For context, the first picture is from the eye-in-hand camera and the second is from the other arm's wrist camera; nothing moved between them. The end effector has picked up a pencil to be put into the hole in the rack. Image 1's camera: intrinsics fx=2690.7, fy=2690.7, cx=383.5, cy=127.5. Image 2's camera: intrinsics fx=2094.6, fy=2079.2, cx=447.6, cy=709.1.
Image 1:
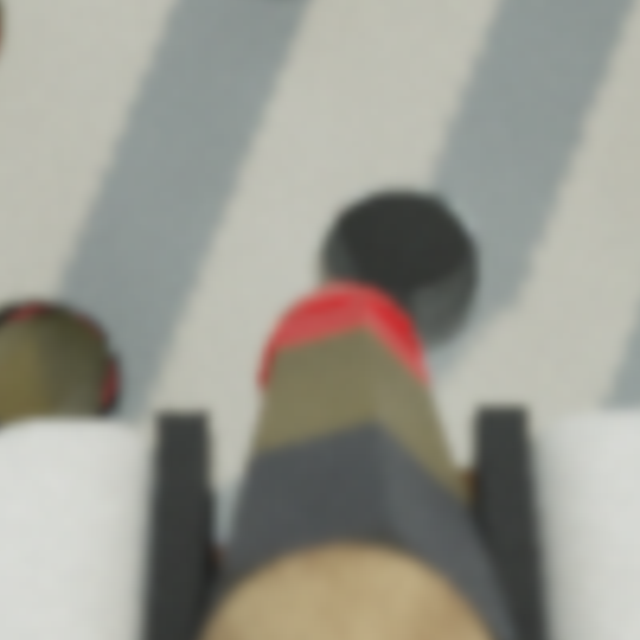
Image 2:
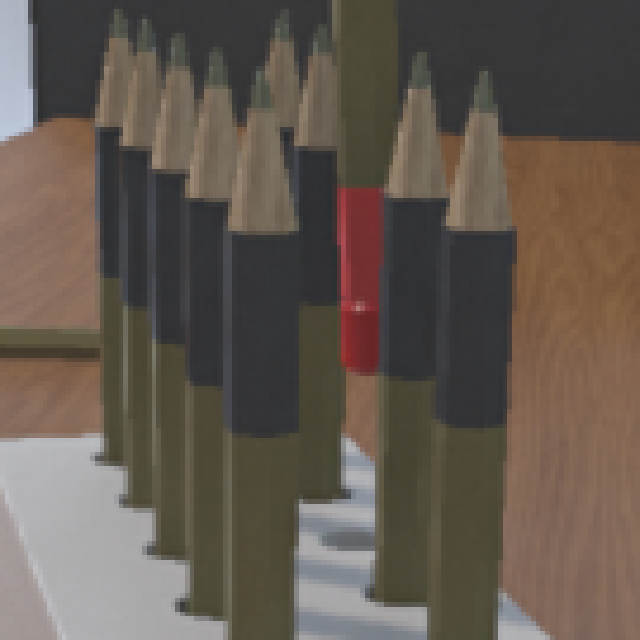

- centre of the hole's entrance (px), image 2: (357, 539)
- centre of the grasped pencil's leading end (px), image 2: (375, 371)
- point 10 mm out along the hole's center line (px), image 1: (393, 291)
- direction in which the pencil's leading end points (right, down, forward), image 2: [0.02, 0.95, 0.32]
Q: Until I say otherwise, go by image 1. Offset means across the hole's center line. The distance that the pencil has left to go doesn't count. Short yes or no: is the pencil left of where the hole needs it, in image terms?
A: Yes
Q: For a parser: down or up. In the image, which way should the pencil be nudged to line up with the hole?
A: up
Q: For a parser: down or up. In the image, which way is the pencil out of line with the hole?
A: down
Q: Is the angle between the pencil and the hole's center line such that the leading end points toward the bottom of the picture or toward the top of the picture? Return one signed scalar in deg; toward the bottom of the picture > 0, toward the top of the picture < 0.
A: 3
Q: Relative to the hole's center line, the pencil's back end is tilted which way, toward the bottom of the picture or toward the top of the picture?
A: up
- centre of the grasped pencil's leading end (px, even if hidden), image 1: (341, 362)
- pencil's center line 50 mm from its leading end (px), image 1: (343, 505)
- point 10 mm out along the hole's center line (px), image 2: (358, 468)
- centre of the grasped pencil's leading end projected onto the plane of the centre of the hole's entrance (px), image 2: (370, 545)
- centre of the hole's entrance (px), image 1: (397, 271)
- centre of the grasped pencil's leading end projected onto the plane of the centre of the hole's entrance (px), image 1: (359, 302)
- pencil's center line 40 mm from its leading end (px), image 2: (365, 52)
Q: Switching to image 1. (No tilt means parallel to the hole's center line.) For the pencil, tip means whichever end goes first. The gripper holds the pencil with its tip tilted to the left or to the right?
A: The tip is tilted to the left.
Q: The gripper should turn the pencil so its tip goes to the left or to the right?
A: So the tip goes to the right.
